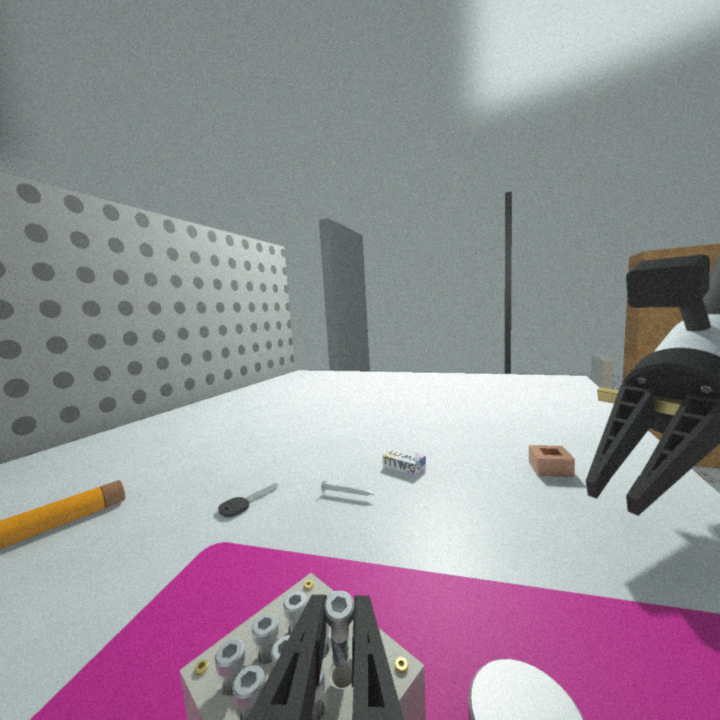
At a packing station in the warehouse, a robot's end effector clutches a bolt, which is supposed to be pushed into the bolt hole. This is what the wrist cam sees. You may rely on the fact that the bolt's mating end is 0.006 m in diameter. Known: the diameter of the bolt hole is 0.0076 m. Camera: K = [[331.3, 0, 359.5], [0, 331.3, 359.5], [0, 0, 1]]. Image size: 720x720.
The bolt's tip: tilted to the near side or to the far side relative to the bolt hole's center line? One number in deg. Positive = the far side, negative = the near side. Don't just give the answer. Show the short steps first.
If it were straight, the bolt would be seen about 40° from end-on
It's seen about 27° from end-on
Its upper end leans 40 - 27 = 13° to the near side, so its tip points to the far side
Final answer: 13
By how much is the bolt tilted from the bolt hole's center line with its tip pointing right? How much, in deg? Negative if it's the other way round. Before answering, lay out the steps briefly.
Tip at (340, 658)
20 mm back along its center line: (339, 620)
If it were straight, that would be at (336, 606)
The difference has a component of 1.8 px right
At about 3.1 px/mm, that's 1.8 / 3.1 = 0.6 mm
Its upper end leans asin(0.6 / 20) = 2° that way, so its tip points left
Final answer: -2
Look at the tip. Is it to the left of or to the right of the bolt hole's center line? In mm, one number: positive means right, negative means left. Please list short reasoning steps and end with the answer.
Tip at (340, 658), bolt hole at (342, 672)
Gap along the axis ≈ 4.6 mm
Pushed straight in, it lands at (341, 670)
Its miss has a component of 1.0 px left
Scale that way ≈ 2.97 px/mm
Offset = 1.0 / 2.97 = 0.3 mm
Final answer: -0.3
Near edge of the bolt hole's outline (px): (343, 684)
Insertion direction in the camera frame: [0.06, 0.99, 0.14]
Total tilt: 13°
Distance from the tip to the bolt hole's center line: 0.9 mm
